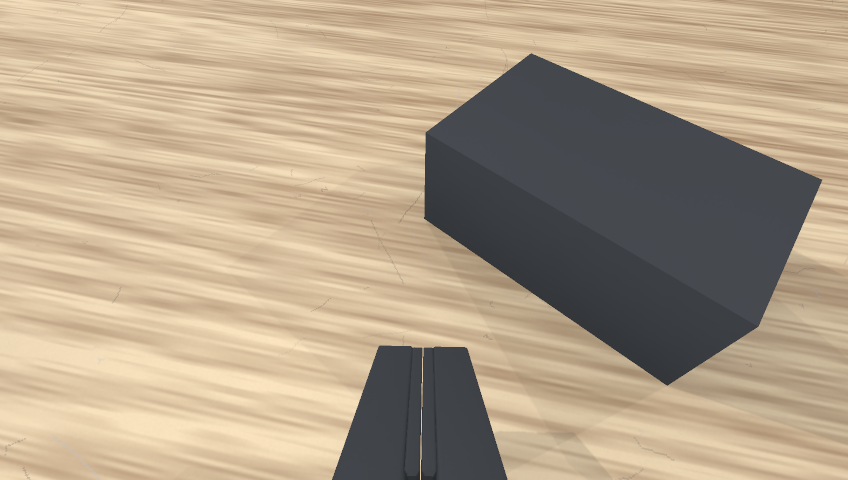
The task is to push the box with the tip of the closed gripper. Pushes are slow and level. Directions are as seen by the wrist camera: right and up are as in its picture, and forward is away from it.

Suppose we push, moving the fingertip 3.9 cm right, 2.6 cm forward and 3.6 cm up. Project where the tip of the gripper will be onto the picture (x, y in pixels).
(567, 227)

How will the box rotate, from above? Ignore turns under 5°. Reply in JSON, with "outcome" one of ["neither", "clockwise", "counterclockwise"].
{"outcome": "neither"}

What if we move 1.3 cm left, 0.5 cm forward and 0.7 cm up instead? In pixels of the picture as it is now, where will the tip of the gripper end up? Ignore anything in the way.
(362, 352)
